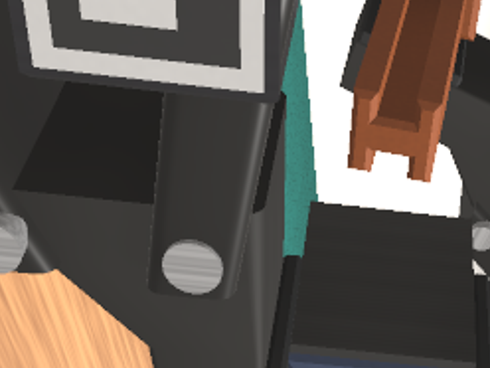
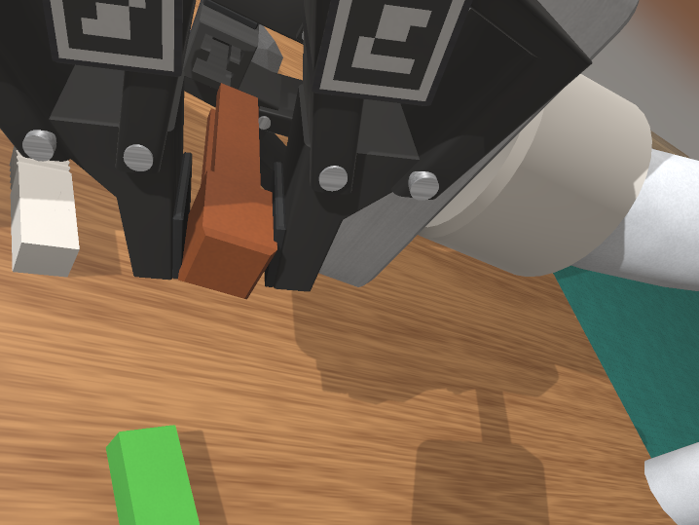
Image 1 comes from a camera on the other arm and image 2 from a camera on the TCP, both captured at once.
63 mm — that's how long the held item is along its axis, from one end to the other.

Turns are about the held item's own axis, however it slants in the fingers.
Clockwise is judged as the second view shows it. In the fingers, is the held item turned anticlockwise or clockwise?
Clockwise
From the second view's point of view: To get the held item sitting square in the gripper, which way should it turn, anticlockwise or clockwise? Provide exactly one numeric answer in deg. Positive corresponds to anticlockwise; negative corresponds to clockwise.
16
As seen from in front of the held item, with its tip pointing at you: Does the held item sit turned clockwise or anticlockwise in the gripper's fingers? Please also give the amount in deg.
Anticlockwise, 16°
